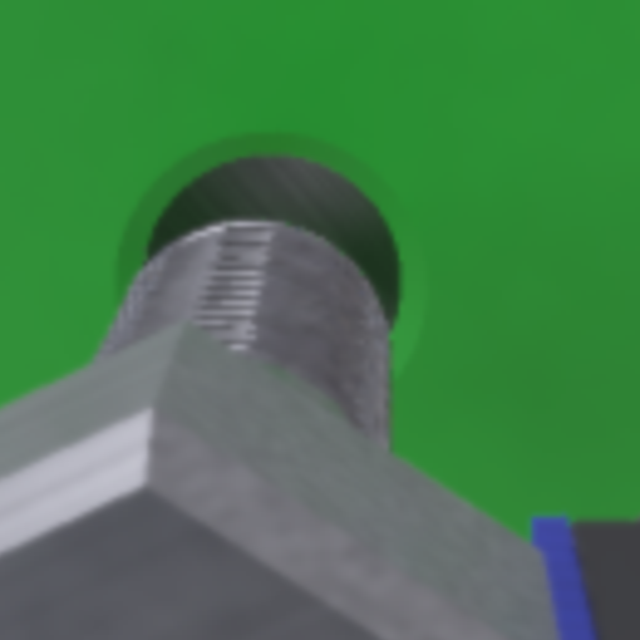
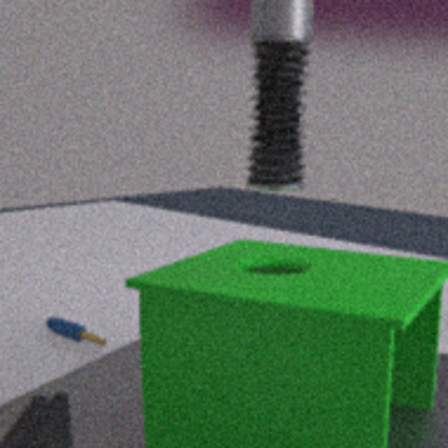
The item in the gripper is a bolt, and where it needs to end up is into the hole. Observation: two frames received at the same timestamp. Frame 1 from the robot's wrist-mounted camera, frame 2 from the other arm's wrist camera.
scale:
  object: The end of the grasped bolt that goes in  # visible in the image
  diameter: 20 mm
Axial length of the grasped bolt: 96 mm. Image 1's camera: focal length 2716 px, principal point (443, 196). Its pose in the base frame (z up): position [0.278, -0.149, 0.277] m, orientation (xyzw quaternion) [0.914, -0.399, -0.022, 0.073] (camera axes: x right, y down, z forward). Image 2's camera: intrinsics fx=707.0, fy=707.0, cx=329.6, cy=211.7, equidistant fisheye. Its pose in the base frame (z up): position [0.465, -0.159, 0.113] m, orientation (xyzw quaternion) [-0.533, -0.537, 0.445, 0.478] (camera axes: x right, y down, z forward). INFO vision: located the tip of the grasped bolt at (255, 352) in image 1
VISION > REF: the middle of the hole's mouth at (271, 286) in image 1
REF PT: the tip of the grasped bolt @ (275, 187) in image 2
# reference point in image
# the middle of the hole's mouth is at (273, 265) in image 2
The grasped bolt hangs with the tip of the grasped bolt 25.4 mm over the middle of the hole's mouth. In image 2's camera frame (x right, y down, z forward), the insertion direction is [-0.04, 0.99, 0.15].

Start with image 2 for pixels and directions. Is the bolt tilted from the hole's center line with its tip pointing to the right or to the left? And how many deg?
0 degrees
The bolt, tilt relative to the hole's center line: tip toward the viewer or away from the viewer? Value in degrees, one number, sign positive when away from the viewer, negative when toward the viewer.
0
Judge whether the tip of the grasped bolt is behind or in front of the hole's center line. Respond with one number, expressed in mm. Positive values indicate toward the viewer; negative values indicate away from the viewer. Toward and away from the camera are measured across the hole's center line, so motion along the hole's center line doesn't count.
0.0
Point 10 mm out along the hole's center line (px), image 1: (265, 310)
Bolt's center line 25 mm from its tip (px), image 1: (234, 435)
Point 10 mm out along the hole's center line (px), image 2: (274, 235)
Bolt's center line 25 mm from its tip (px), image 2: (278, 108)
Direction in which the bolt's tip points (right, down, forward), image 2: [-0.04, 0.99, 0.15]
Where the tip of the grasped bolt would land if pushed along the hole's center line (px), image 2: (273, 265)
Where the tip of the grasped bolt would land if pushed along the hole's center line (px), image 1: (271, 286)
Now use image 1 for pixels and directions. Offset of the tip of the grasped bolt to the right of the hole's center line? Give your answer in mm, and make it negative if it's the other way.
0.0
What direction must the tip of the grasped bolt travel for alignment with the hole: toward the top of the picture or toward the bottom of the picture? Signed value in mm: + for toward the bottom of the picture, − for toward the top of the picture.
0.0
